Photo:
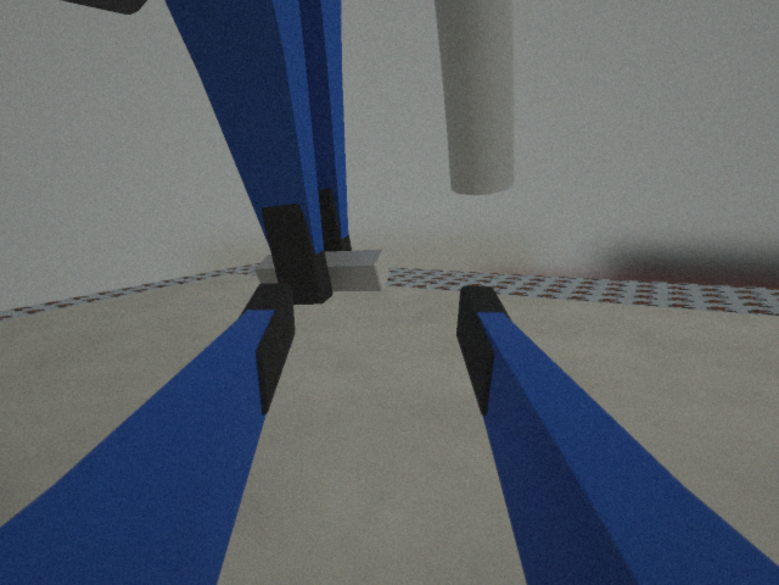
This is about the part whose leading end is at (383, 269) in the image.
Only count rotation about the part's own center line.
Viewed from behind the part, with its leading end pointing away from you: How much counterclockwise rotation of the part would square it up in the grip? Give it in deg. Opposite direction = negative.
15.6
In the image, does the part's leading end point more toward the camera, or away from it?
toward
